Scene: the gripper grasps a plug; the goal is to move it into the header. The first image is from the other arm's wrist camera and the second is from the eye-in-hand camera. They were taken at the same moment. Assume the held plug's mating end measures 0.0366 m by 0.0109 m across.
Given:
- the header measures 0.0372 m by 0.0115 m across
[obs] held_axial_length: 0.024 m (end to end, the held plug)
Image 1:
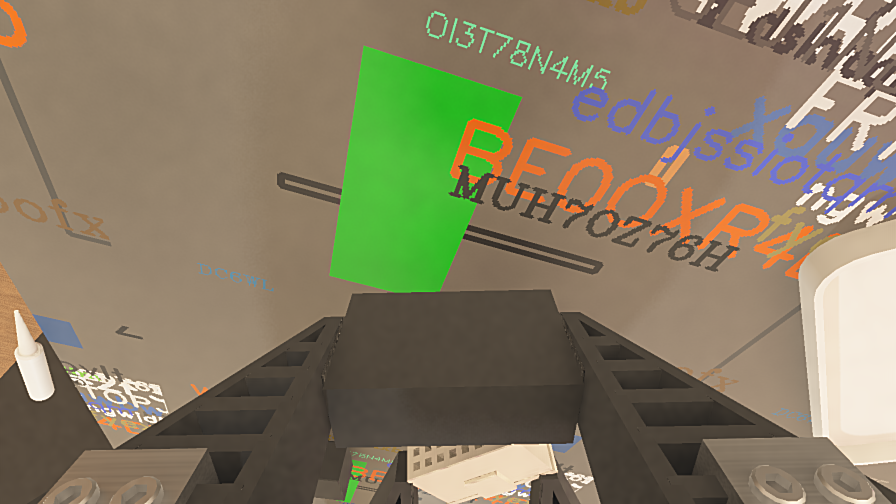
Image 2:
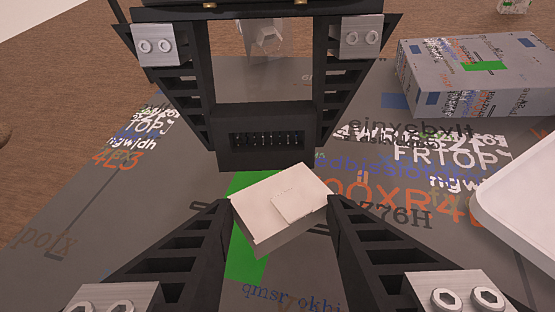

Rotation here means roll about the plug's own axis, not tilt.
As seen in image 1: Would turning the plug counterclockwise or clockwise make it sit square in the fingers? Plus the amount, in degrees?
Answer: 4° clockwise
